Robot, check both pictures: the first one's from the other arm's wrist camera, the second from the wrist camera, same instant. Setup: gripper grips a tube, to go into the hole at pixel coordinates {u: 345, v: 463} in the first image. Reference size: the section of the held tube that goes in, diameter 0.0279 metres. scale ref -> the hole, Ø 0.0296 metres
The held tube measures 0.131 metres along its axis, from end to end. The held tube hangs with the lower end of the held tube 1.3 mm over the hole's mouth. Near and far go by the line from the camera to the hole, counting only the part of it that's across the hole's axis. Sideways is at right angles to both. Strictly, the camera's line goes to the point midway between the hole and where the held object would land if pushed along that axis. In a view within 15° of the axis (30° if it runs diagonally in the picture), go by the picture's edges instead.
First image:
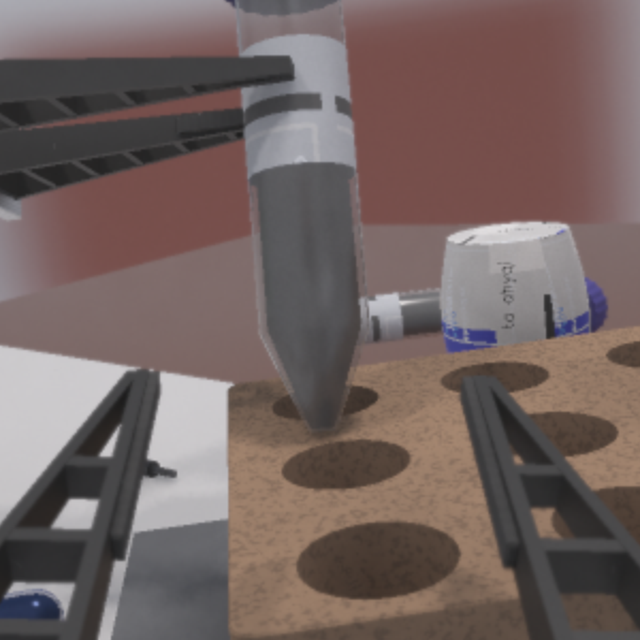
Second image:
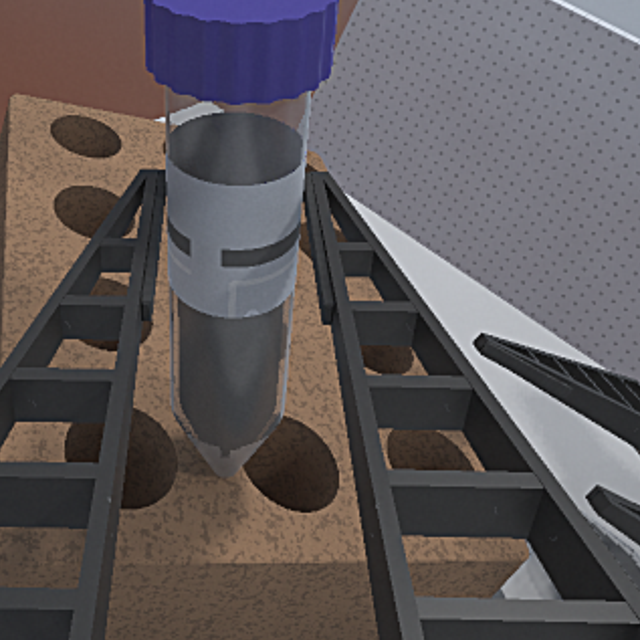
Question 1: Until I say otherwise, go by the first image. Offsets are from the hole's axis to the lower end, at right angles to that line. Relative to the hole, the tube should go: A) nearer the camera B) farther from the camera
A
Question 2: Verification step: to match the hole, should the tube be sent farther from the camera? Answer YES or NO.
NO
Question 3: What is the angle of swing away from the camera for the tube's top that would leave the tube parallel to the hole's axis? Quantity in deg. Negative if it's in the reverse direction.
-19
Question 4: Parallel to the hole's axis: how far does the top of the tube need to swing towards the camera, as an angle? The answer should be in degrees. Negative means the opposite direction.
+19
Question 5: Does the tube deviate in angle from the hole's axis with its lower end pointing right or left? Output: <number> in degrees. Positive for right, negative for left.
-3
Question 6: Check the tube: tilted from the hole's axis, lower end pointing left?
Yes
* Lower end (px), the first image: (322, 431)
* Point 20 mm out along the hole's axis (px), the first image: (335, 379)
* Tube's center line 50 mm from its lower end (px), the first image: (306, 233)
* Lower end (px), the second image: (225, 465)
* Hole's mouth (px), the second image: (289, 460)
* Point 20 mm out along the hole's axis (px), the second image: (318, 413)
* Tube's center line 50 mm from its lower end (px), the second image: (230, 322)
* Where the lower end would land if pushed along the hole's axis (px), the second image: (223, 468)
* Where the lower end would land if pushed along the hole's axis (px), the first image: (323, 436)
